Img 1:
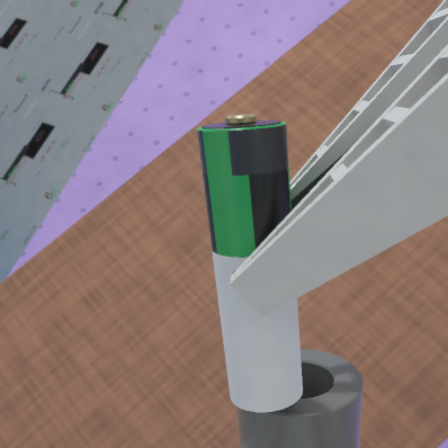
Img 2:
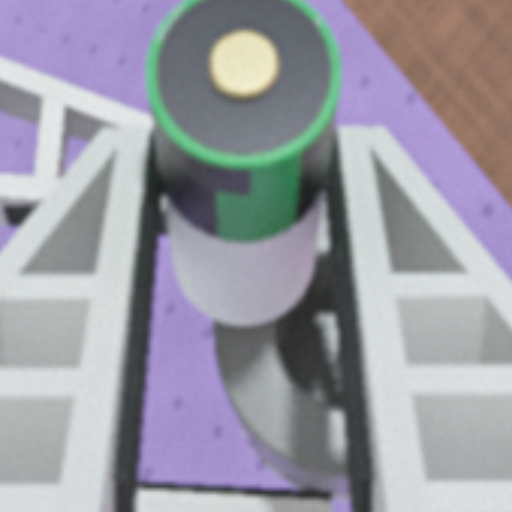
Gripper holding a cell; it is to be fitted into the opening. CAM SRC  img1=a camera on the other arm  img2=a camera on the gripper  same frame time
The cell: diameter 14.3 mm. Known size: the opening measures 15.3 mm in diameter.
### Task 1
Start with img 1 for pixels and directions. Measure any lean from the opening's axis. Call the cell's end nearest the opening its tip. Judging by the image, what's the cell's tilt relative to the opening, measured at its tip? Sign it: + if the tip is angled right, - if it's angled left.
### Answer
3°
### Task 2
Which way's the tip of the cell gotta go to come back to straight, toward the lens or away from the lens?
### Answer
Away
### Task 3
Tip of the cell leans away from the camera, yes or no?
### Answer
No
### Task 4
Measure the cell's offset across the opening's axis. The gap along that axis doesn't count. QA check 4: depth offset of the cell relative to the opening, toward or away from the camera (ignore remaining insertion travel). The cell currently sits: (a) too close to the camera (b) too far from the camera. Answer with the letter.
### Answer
a
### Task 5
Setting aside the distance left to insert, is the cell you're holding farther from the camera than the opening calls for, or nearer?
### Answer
Nearer
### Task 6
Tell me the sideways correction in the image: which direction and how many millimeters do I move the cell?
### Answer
Right, 6.7 mm
